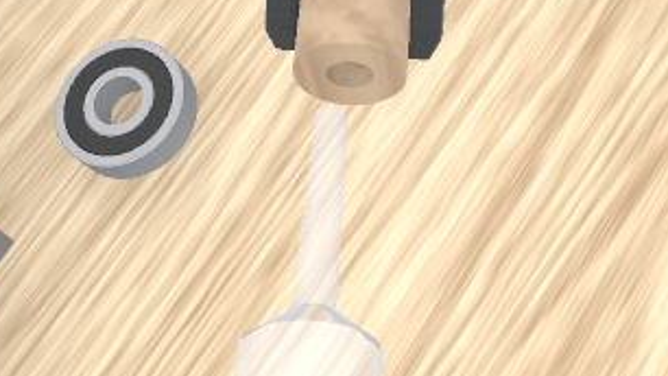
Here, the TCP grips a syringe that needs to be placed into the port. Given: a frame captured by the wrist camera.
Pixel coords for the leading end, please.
[331, 114]
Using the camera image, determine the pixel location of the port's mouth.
[350, 74]
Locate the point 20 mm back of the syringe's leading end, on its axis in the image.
[312, 328]
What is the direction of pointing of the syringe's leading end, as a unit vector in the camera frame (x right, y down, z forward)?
[0.01, -0.77, 0.64]
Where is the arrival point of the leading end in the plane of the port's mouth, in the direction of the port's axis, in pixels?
[336, 66]
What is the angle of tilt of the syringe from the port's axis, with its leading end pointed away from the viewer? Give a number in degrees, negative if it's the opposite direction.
0
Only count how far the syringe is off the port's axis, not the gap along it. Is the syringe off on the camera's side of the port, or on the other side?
the camera's side
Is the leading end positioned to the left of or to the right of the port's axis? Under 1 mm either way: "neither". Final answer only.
left
